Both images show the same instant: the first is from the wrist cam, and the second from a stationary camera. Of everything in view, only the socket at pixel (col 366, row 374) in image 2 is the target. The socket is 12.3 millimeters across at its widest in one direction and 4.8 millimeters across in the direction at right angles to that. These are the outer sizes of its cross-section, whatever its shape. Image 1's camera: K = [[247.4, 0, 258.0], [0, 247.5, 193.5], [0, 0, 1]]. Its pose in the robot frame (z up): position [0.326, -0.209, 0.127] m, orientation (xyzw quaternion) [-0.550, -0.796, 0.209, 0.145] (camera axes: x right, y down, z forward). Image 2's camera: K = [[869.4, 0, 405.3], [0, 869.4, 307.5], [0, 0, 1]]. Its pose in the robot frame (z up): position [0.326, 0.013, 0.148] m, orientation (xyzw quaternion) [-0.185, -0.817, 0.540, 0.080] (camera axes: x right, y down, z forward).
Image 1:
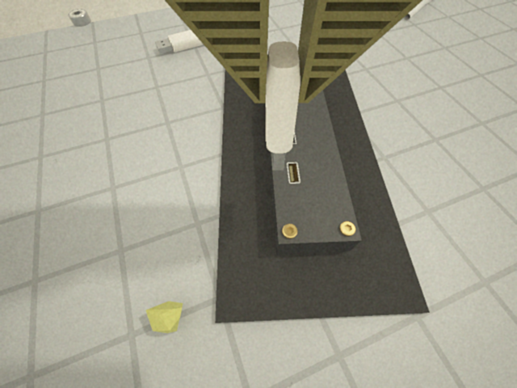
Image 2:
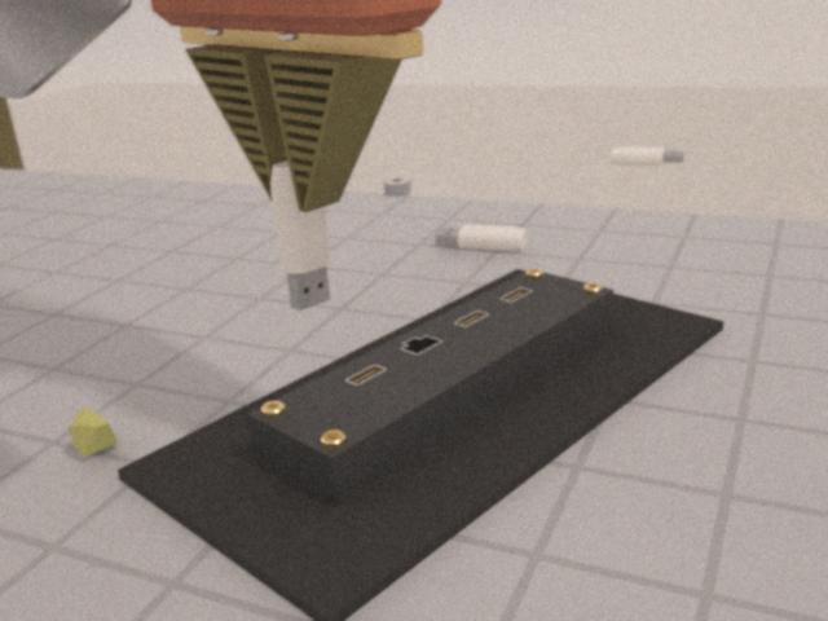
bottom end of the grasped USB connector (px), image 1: (277, 158)
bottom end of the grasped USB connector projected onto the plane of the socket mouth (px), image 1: (274, 189)
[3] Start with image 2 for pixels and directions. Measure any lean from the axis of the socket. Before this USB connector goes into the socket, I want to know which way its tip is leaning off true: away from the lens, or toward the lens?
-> Toward the lens
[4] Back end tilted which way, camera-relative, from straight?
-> Away from the camera.
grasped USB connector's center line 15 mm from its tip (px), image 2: (305, 257)
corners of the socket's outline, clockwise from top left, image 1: (287, 163), (296, 163), (299, 182), (290, 182)
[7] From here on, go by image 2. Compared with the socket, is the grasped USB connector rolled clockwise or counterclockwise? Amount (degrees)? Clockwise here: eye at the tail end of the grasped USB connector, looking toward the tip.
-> 2° clockwise
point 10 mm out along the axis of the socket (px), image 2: (363, 346)
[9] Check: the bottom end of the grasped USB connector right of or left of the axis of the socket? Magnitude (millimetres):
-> 14.5 mm left
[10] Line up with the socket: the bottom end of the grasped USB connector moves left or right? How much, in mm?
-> 14.5 mm right
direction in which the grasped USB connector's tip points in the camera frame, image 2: [0.07, 0.93, 0.36]
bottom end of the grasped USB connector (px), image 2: (310, 304)
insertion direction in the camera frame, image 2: [0.07, 0.91, 0.40]
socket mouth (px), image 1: (293, 172)
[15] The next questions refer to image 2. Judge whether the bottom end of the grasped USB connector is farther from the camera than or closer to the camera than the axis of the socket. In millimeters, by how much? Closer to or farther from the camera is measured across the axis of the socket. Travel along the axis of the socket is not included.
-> 2.0 mm farther
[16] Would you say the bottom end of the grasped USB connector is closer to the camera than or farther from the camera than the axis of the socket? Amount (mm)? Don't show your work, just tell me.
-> 2.0 mm farther
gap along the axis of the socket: 25.2 mm
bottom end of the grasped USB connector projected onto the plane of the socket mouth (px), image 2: (319, 377)
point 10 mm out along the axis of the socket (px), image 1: (295, 161)
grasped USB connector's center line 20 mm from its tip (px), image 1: (279, 121)
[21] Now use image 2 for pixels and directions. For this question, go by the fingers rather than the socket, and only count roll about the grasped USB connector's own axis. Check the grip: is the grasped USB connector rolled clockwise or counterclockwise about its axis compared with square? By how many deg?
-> 0°
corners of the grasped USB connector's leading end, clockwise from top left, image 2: (290, 308), (321, 296), (330, 299), (299, 311)
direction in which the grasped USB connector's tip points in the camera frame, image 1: [0.03, 0.52, 0.85]
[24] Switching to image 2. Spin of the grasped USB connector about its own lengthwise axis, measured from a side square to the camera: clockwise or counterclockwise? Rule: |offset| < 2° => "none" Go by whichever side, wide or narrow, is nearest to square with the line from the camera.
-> counterclockwise
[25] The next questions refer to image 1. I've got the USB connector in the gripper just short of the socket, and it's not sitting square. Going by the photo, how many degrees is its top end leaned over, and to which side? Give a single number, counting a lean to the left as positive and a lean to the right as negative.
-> 2°
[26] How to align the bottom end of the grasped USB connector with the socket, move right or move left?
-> right
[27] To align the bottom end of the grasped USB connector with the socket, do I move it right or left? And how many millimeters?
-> 8.1 mm right
